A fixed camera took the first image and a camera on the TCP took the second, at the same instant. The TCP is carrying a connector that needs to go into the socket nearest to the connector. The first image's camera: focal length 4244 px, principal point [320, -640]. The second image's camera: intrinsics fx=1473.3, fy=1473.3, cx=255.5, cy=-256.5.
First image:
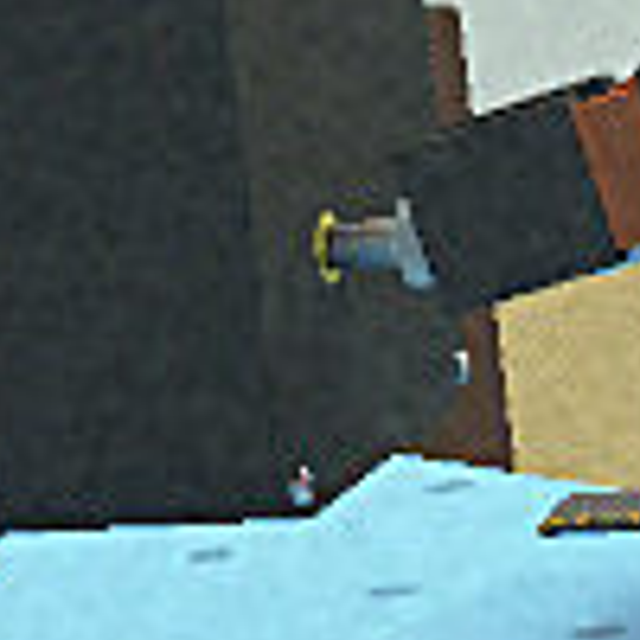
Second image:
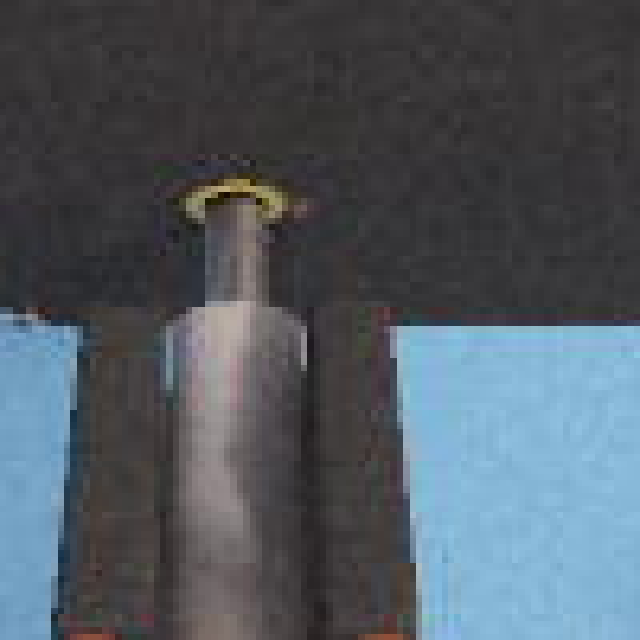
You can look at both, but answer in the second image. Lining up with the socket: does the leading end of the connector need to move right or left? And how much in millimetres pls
left, 0.1 mm
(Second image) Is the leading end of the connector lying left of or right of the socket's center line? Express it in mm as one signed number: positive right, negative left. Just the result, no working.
0.1
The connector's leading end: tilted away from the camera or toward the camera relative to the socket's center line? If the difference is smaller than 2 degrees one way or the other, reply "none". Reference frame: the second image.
none
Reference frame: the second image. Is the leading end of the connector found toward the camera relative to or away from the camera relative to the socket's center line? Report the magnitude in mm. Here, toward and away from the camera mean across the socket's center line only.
toward, 0.2 mm
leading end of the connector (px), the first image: [330, 246]
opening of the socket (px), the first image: [329, 248]
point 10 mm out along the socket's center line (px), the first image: [402, 243]
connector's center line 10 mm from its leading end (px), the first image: [403, 241]
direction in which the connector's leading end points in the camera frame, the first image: [-0.94, 0.13, 0.31]
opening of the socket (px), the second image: [235, 205]
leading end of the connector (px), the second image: [236, 205]
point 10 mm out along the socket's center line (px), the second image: [235, 315]
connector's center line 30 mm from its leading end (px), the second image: [236, 576]
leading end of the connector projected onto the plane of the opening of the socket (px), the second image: [236, 204]
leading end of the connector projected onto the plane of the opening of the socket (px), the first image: [329, 246]
